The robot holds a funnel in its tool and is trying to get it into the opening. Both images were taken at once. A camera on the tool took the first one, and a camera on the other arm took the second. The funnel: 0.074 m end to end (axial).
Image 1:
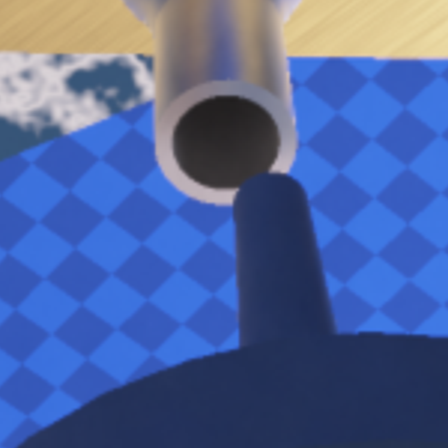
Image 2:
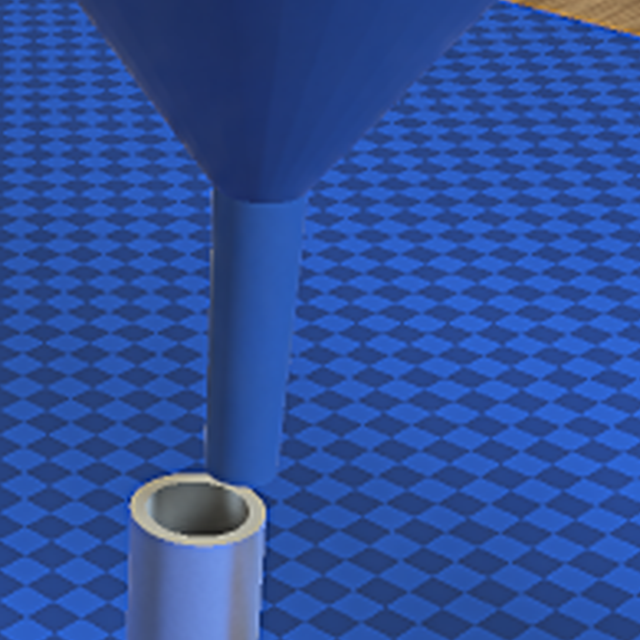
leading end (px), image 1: [270, 204]
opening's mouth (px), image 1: [226, 143]
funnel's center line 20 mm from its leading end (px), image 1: [287, 330]
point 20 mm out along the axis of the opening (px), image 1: [234, 262]
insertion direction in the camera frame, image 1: [-0.08, -0.44, 0.89]
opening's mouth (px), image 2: [197, 508]
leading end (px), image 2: [241, 468]
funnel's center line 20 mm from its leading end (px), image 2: [254, 278]
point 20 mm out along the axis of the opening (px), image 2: [205, 326]
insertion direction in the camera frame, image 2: [0.05, 0.90, 0.44]
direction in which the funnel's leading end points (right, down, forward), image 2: [0.03, 0.90, 0.43]
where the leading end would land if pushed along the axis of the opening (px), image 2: [237, 526]
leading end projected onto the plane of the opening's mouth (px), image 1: [267, 168]

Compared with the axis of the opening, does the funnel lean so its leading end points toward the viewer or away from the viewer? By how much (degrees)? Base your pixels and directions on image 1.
1 degree away

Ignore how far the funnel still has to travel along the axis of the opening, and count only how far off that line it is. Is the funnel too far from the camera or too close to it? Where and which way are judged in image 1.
Too far from the camera, by 3.0 mm.

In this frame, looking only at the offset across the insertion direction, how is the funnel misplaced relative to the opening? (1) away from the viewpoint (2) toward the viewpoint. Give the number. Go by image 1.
1
